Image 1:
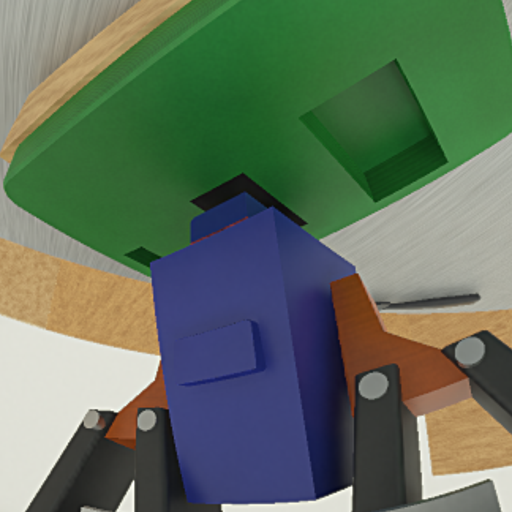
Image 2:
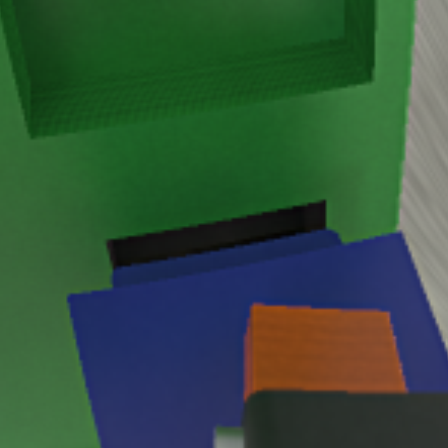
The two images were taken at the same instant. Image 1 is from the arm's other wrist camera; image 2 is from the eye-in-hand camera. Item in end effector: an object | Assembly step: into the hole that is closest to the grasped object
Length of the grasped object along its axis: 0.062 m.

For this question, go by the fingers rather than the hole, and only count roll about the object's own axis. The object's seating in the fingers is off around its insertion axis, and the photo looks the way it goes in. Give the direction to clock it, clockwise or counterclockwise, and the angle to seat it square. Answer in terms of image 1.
clockwise, 9°
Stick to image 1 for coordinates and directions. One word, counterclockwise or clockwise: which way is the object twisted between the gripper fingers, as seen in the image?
counterclockwise
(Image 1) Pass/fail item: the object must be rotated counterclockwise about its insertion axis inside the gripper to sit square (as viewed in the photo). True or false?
False
